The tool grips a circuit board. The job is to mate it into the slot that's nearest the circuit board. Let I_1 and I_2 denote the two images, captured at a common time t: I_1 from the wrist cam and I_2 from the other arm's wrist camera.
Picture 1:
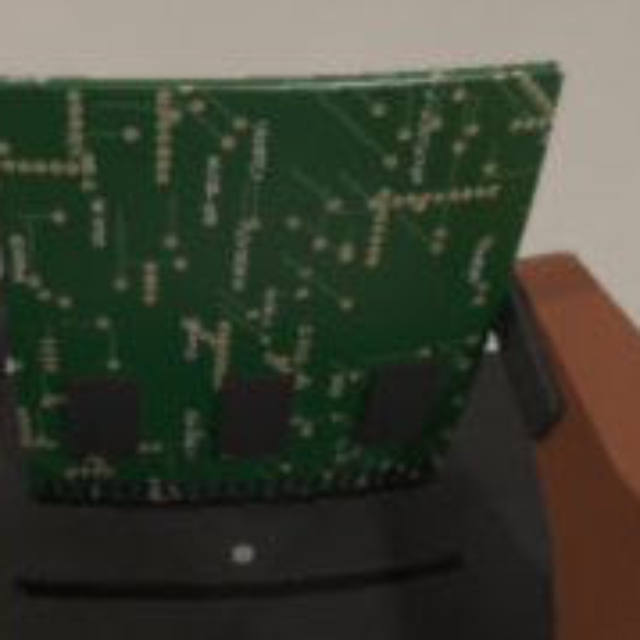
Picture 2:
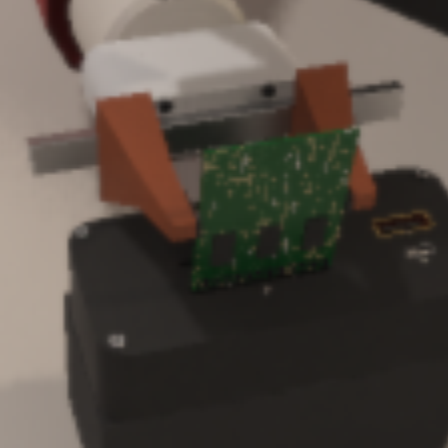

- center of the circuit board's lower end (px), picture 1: (238, 491)
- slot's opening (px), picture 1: (237, 497)
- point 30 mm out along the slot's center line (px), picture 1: (265, 319)
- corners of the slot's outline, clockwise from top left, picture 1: (32, 488), (431, 470), (435, 484), (30, 502)
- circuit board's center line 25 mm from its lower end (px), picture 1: (260, 346)
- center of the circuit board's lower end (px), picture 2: (262, 276)
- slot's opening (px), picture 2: (261, 279)
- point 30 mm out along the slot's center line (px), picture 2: (272, 206)
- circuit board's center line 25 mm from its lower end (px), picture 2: (271, 215)
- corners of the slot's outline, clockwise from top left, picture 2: (190, 289), (329, 264), (331, 269), (192, 294)
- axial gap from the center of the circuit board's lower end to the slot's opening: 1.5 mm
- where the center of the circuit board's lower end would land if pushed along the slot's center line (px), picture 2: (261, 279)
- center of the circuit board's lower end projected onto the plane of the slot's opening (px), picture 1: (237, 498)
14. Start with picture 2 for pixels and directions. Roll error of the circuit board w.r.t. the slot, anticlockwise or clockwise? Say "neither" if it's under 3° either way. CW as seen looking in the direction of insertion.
neither
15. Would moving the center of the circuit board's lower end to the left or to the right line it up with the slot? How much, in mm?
0.0 mm
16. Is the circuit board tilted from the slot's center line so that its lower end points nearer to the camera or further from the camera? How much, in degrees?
0.1° nearer
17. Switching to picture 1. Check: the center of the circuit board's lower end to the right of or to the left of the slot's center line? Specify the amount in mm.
0.0 mm
